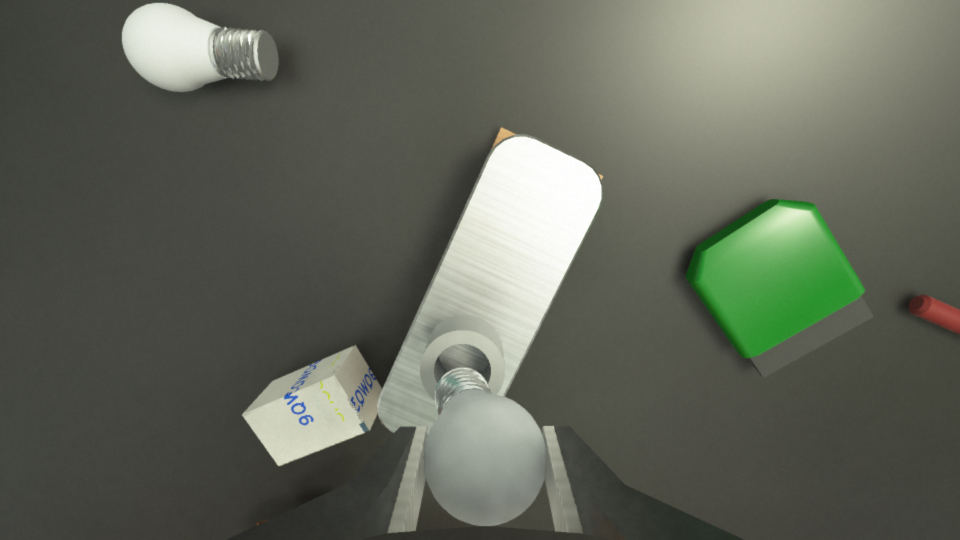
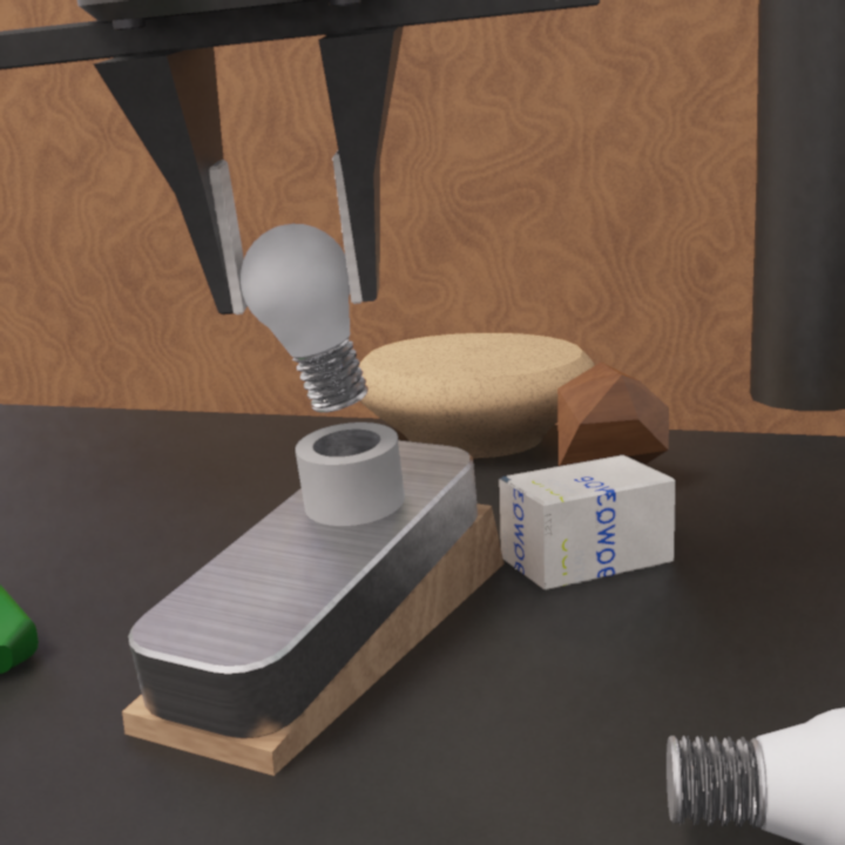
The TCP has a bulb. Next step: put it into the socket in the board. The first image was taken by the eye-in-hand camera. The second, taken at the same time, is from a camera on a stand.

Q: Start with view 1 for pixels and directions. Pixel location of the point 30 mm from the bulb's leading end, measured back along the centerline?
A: (491, 474)

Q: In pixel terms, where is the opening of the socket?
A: (462, 371)

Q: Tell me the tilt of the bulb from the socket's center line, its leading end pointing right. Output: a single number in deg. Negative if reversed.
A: -12

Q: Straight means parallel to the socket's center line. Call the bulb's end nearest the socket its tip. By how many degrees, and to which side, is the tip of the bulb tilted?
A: 12° to the left

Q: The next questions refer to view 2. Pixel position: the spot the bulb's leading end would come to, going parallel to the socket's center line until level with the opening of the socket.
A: (347, 440)

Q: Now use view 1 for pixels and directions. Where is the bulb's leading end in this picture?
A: (460, 391)

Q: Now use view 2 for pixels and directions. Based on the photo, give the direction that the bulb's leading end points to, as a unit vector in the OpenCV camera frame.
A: [0.31, 0.88, 0.35]

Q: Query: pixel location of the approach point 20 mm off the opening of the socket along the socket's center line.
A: (332, 346)

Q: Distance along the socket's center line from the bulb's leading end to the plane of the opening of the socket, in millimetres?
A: 9 mm

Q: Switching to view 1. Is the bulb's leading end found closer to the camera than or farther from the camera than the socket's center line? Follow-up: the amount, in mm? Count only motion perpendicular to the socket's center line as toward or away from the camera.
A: farther, 1 mm

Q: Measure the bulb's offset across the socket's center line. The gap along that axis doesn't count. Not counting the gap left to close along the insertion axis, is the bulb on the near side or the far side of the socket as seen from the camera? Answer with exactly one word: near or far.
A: far

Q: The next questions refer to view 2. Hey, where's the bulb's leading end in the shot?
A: (341, 399)

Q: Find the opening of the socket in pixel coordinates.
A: (346, 442)

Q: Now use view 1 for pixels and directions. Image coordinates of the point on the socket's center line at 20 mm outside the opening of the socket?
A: (457, 411)

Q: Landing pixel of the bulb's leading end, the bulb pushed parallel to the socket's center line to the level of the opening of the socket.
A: (462, 375)
